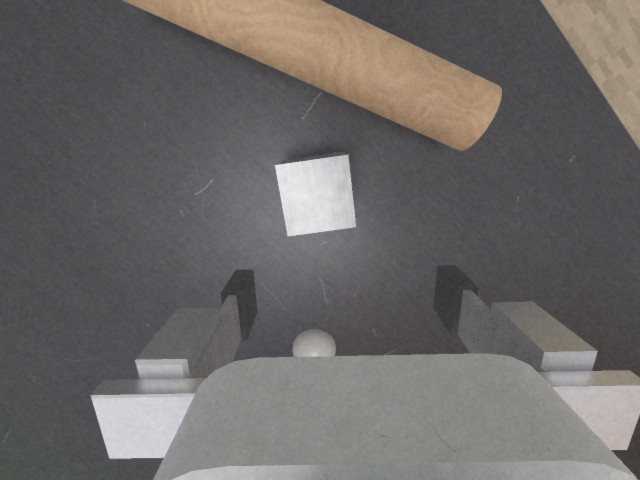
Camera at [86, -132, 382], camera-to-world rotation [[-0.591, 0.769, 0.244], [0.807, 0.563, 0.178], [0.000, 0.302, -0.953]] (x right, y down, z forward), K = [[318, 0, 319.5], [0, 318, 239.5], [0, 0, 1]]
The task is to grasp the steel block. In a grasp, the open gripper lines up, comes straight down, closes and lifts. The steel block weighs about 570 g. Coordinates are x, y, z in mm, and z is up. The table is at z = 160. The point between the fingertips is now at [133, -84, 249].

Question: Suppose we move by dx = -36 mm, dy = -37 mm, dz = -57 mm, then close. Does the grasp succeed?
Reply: Yes
